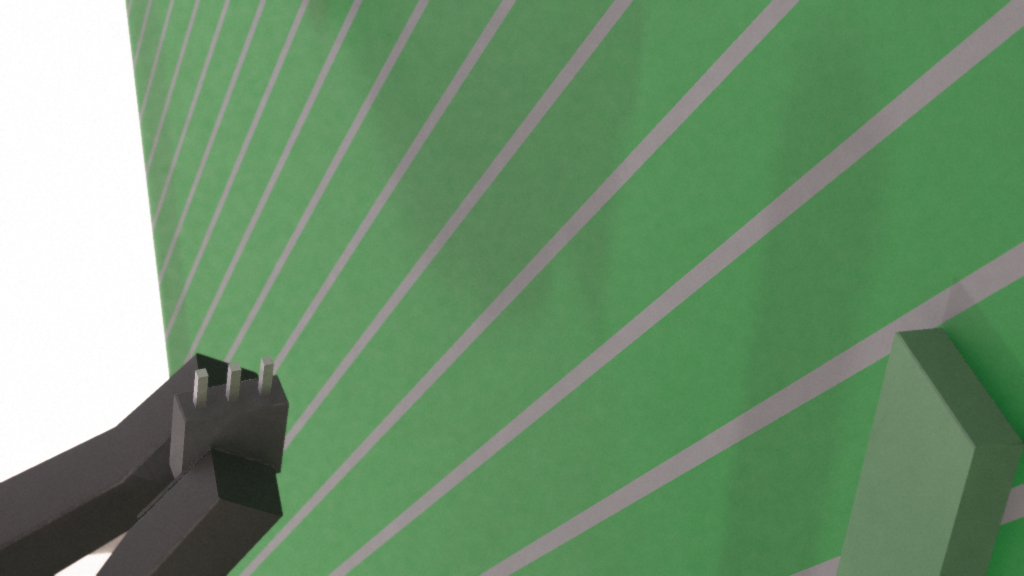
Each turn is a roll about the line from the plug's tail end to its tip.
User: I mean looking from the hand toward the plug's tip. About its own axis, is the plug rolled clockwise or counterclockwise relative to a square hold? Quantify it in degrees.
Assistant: Clockwise, 9°
